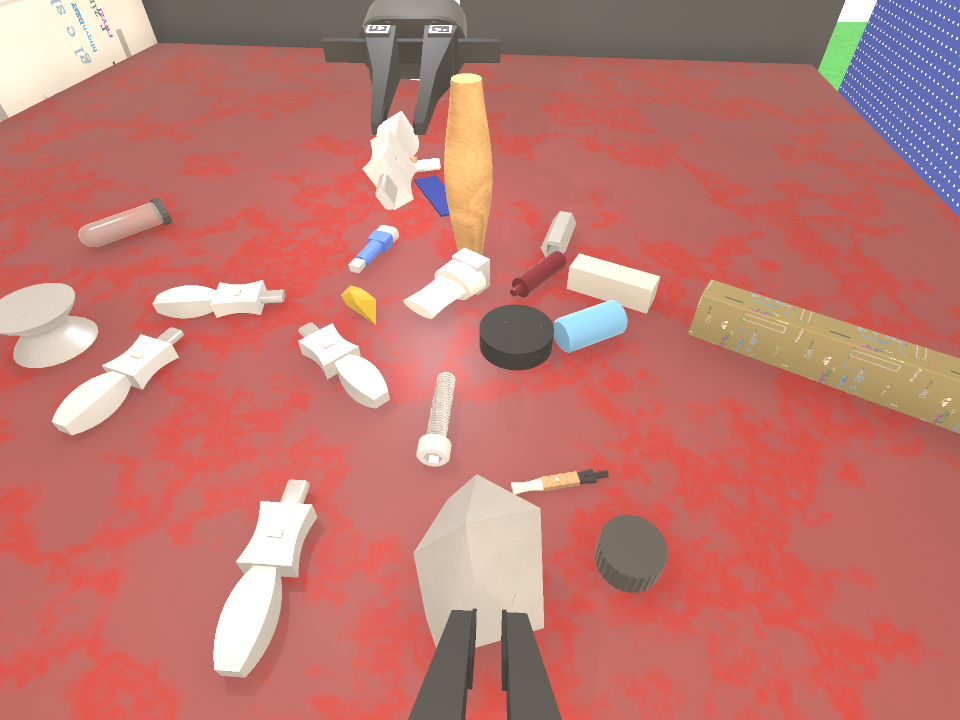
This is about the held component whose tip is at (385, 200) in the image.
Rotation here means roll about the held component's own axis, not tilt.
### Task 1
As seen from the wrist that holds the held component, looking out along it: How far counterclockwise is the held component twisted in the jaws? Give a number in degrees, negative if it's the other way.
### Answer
-30
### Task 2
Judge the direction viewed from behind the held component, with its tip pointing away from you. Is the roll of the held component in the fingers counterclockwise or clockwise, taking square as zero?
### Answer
Clockwise
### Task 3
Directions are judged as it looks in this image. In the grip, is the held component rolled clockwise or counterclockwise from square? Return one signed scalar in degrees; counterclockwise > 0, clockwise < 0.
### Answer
30
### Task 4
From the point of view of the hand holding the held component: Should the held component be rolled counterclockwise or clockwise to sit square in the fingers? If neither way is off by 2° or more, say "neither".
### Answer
Counterclockwise
